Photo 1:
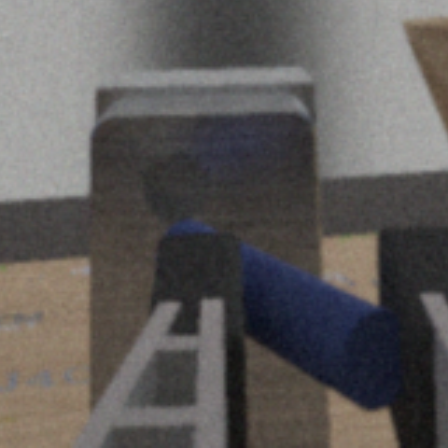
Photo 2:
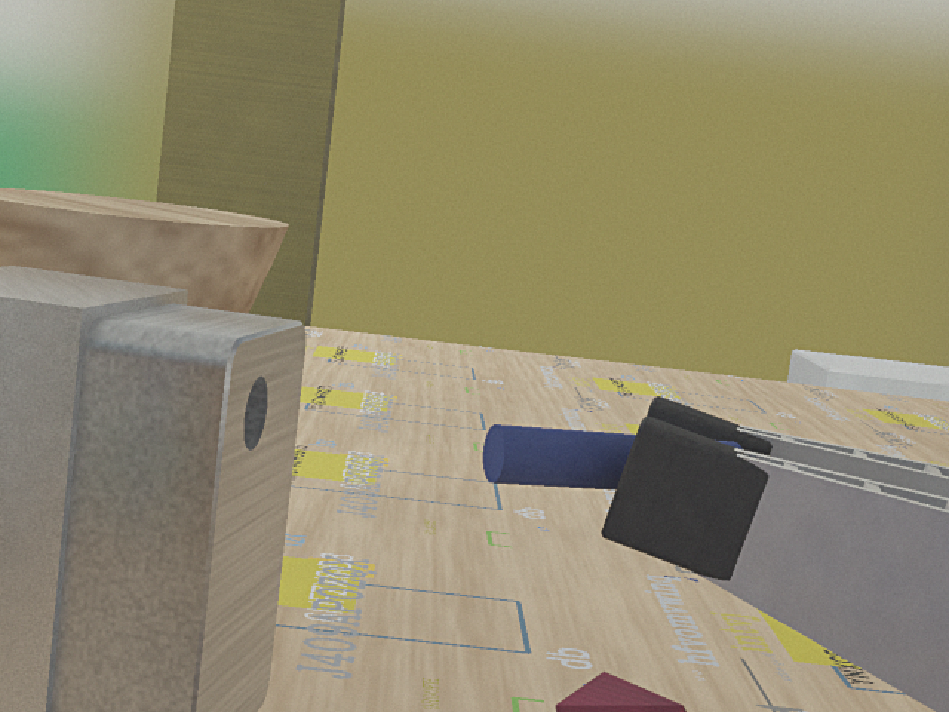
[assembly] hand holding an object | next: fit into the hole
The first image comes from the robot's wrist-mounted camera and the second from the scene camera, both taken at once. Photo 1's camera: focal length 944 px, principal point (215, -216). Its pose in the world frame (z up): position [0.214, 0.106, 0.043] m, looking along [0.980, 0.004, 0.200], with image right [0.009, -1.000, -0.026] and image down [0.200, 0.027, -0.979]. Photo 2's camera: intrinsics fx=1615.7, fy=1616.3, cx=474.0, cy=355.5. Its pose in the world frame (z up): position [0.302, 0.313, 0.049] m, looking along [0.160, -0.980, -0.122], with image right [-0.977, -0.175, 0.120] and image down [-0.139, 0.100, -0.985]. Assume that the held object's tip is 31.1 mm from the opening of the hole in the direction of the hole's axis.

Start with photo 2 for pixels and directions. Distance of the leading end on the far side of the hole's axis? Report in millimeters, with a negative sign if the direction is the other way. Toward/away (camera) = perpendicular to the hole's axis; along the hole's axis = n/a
2.9

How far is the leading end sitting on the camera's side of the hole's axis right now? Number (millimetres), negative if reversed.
-2.9

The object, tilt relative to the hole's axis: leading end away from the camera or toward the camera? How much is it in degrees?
toward, 29°

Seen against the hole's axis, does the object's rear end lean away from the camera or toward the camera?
away

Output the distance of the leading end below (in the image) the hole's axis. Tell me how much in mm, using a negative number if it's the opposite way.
0.5

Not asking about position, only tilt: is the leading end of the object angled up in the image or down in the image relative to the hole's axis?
down

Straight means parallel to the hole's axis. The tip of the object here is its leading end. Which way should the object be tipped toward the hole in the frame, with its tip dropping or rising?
rising

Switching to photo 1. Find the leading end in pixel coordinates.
(185, 255)

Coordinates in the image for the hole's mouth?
(175, 187)

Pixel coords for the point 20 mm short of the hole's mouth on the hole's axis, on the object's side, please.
(166, 221)

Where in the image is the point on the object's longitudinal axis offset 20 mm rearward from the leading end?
(280, 307)

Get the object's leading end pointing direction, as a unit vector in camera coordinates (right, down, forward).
[-0.49, 0.18, 0.85]

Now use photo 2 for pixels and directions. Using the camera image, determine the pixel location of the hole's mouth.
(256, 413)

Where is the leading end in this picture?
(493, 453)

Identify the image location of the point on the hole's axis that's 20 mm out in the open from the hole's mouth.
(405, 436)

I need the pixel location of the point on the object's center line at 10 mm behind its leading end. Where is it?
(564, 458)

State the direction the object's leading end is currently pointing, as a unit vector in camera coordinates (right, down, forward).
[-0.93, -0.08, -0.35]

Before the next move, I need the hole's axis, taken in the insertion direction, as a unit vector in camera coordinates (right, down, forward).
[-0.98, -0.14, 0.16]

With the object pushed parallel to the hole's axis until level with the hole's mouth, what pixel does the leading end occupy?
(261, 418)

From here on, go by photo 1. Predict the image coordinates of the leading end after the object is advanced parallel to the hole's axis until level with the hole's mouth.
(193, 194)

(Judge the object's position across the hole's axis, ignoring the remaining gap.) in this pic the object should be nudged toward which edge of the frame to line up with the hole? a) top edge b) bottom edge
a
